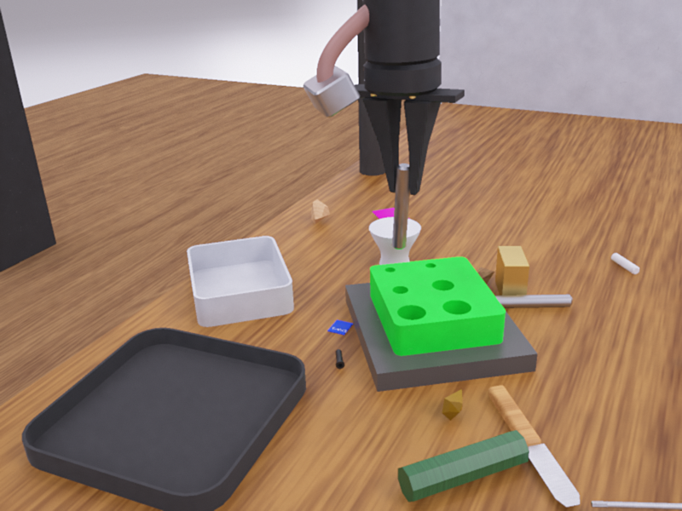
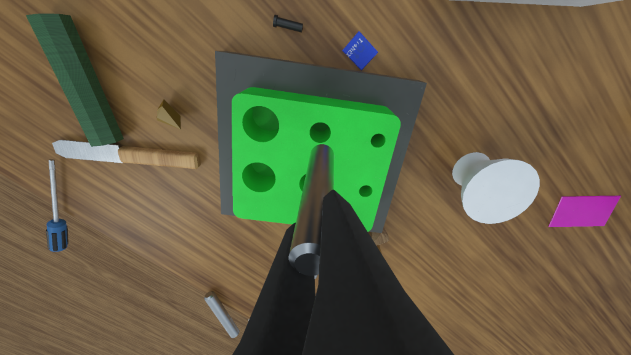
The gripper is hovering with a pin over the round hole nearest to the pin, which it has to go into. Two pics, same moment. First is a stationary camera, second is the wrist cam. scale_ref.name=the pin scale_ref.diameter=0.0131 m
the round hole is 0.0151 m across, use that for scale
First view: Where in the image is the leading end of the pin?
(398, 247)
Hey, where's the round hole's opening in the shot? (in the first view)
(400, 289)
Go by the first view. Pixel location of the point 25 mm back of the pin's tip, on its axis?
(400, 222)
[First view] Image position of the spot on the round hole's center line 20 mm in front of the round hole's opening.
(400, 271)
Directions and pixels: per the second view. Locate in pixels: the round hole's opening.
(320, 132)
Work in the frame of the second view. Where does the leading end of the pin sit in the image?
(322, 153)
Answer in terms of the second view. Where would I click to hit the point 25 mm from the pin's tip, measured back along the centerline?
(320, 175)
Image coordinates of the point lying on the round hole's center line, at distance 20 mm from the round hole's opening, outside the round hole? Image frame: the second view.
(319, 141)
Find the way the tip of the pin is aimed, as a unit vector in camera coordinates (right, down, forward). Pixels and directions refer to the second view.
[0.05, -0.48, 0.88]
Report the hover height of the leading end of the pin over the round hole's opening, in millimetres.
44.1
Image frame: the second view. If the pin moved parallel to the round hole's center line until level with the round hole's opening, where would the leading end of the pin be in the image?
(322, 131)
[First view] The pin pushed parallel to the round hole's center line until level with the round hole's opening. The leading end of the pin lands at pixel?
(398, 289)
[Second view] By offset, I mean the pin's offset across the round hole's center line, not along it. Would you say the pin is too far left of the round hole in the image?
No
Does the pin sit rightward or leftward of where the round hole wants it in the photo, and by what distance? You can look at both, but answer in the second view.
Rightward, 1.7 mm
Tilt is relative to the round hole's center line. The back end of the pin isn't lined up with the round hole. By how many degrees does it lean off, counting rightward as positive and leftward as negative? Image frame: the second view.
-2.2°
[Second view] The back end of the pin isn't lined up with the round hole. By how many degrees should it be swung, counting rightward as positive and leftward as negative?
+2.2°
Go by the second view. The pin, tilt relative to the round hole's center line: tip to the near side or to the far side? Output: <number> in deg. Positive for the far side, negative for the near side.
-2.4
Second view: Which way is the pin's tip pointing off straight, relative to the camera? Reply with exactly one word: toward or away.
toward
